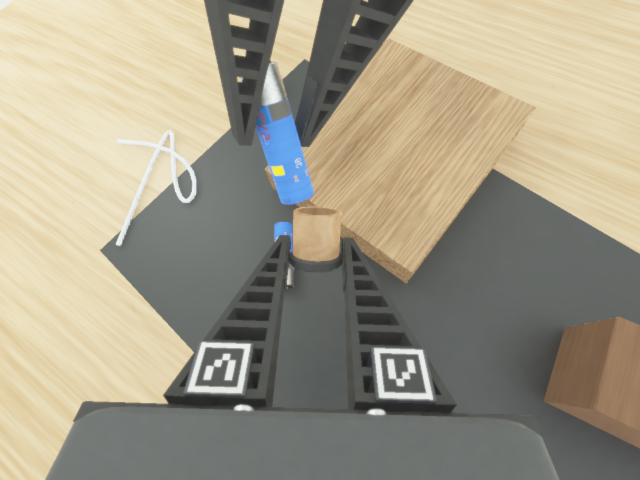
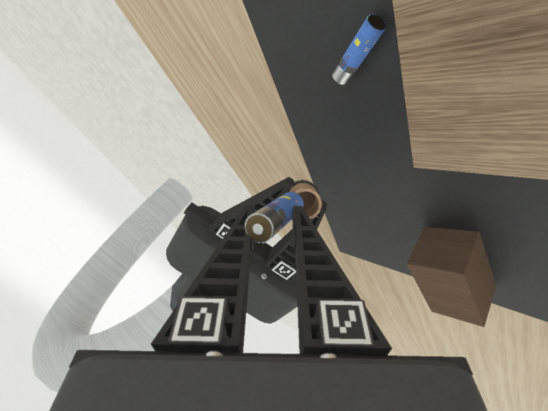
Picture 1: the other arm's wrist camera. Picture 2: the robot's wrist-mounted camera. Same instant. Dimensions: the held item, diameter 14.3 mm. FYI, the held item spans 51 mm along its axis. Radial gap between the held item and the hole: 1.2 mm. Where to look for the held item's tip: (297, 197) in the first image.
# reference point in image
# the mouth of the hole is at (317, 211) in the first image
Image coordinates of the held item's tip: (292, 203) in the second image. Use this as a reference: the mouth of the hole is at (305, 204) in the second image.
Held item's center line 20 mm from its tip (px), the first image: (283, 150)
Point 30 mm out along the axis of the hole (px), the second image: (311, 218)
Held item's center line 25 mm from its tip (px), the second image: (277, 214)
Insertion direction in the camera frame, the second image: [0.00, -0.25, 0.97]
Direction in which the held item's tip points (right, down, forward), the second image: [0.36, -0.24, 0.90]
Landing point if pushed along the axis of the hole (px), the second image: (291, 201)
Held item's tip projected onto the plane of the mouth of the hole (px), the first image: (297, 211)

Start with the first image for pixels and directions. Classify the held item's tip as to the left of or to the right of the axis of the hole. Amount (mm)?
8.5 mm left

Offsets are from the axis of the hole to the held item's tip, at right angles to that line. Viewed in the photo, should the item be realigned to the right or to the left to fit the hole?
Right

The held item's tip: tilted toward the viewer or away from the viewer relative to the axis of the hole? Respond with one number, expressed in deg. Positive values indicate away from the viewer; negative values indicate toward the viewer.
+12

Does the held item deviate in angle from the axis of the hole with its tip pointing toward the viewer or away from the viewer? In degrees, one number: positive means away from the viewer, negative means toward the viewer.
+12

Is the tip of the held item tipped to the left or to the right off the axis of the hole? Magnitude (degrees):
17° right

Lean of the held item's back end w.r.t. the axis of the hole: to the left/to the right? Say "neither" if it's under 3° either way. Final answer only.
Left

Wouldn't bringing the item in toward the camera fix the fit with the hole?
No

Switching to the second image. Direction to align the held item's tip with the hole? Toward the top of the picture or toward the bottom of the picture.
Down
